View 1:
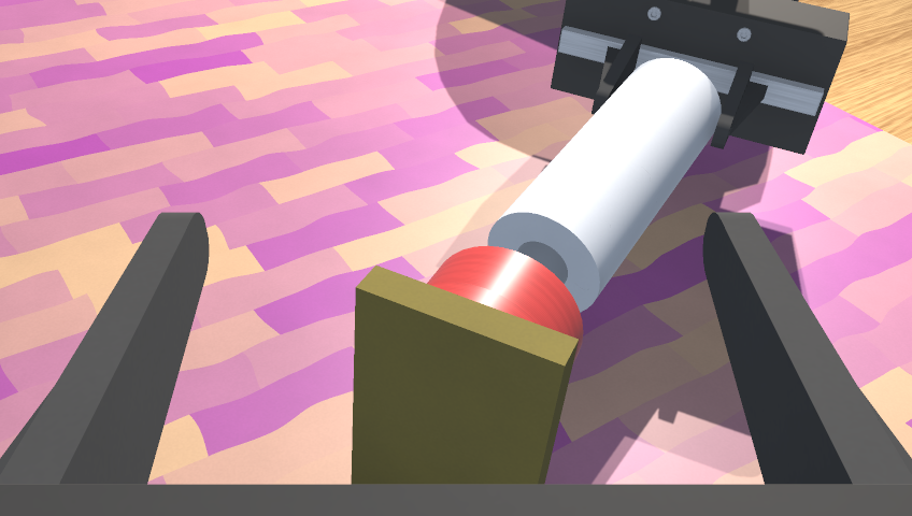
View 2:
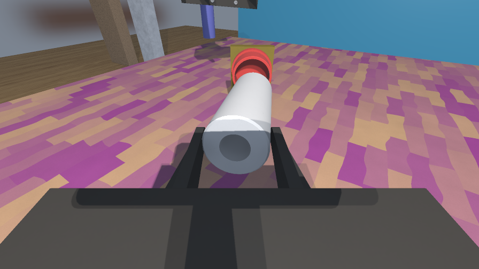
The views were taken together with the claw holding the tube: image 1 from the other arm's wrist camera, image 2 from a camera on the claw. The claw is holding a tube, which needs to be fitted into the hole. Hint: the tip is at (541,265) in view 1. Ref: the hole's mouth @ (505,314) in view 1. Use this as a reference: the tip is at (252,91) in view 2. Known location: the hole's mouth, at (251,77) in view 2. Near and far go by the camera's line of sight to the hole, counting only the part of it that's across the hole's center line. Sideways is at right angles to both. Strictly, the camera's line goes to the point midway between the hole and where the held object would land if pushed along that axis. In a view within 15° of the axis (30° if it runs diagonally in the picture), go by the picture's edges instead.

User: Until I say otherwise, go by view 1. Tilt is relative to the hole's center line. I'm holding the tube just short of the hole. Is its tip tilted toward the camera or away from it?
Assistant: Away from the camera.

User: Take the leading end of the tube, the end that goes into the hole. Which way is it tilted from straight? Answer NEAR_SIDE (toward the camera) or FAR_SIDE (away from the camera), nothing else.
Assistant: FAR_SIDE

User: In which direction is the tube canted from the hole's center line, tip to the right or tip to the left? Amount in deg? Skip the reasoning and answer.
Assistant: left, 4°

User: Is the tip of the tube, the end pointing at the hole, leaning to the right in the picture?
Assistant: No

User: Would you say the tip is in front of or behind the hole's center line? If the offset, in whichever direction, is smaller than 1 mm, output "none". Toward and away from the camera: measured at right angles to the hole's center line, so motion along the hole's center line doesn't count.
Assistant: behind

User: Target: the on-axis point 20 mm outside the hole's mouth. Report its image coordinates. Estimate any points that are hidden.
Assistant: (533,272)

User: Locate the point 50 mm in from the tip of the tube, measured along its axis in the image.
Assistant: (616,173)

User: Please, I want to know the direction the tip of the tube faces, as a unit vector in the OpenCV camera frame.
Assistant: [-0.53, 0.57, -0.62]

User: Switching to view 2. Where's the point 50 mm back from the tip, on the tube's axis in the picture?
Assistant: (246,112)

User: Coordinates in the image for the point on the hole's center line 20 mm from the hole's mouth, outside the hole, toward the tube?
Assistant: (252,84)

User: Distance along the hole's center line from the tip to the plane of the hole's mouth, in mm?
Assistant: 28.9 mm

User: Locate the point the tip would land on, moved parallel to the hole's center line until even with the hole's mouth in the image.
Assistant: (252,80)

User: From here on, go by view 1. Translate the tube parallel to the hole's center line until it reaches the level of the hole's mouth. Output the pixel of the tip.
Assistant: (503,325)

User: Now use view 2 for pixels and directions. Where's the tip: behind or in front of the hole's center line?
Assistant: behind

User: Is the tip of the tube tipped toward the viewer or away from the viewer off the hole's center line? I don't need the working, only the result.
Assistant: away
